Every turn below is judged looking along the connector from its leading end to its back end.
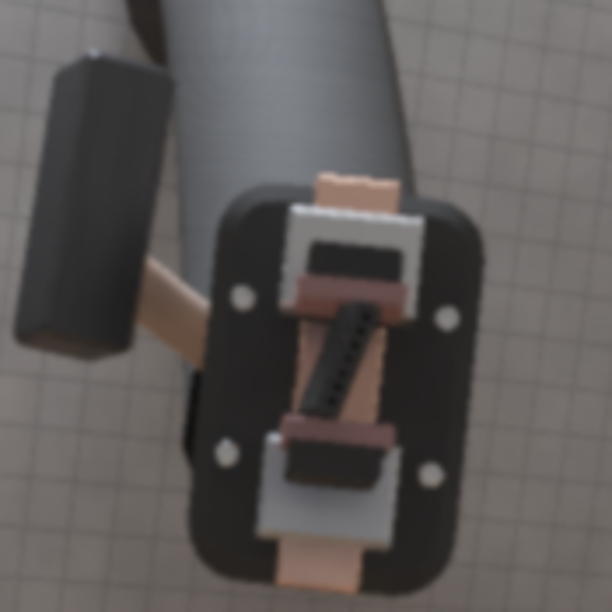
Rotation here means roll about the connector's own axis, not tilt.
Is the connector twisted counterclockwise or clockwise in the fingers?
clockwise
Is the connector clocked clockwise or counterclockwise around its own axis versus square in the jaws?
clockwise
